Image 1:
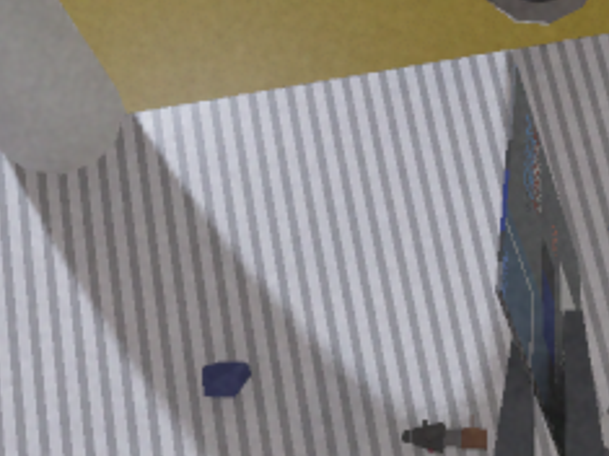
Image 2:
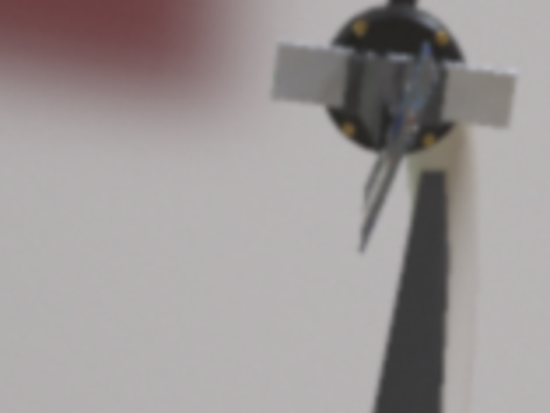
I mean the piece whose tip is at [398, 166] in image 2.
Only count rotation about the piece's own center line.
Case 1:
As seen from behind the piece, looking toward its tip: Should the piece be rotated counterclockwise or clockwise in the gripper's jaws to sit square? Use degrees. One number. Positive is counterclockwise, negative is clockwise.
-15.6
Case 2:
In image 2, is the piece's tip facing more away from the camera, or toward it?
toward
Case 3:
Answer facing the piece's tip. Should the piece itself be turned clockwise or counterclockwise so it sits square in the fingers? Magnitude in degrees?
counterclockwise, 15.6 degrees
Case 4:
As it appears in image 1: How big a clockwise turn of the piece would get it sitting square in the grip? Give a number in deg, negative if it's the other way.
15.6
